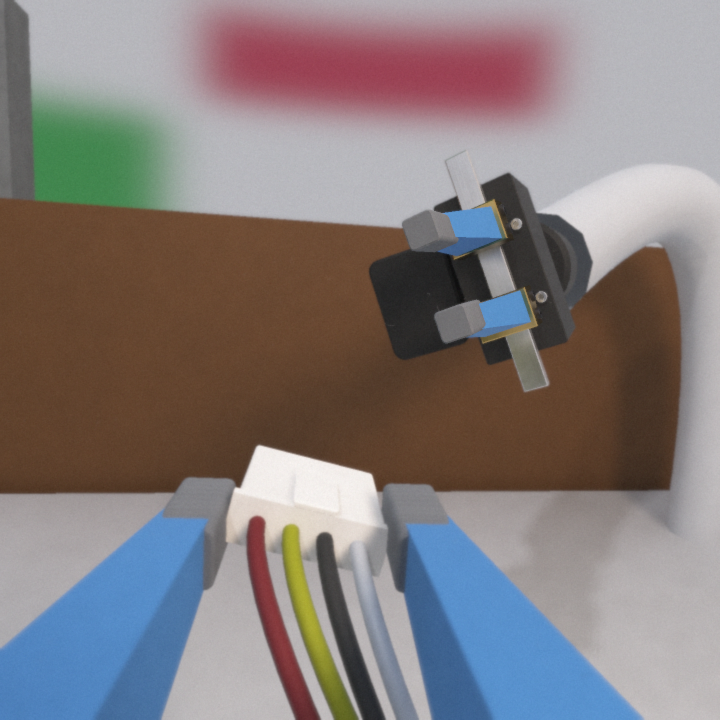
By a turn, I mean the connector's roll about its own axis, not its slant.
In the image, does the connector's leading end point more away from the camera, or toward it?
Away
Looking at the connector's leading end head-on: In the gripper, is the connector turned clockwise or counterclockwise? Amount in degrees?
13° counterclockwise
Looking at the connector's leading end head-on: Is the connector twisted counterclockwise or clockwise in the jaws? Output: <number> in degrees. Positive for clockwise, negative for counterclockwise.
-13
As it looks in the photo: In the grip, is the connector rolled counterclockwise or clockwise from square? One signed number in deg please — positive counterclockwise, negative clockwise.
-13
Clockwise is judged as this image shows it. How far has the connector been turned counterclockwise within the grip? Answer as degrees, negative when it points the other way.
-13
